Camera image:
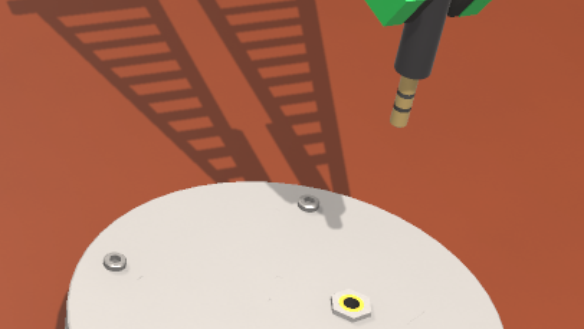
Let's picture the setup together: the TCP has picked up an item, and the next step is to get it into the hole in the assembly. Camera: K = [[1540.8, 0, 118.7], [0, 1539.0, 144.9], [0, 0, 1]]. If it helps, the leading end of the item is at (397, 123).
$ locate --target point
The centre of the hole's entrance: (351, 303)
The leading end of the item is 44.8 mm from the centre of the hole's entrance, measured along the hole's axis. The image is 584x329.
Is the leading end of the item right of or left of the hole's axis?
right

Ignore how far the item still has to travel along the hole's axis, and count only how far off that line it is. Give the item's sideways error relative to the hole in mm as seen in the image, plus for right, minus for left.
+1 mm

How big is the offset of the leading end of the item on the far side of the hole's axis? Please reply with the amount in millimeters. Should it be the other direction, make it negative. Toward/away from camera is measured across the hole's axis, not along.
5

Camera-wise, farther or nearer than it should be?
Farther

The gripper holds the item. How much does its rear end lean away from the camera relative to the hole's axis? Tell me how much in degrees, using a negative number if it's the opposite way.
-3

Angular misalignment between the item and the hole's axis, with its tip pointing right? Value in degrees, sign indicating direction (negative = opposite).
-2
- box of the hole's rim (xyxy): [342, 297, 359, 309]
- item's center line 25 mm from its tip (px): (424, 22)
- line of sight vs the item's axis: 53°
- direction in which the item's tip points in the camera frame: [-0.09, 0.77, 0.63]
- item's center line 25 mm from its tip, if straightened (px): (421, 18)
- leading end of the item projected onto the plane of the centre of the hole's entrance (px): (360, 289)
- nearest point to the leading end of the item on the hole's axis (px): (388, 136)
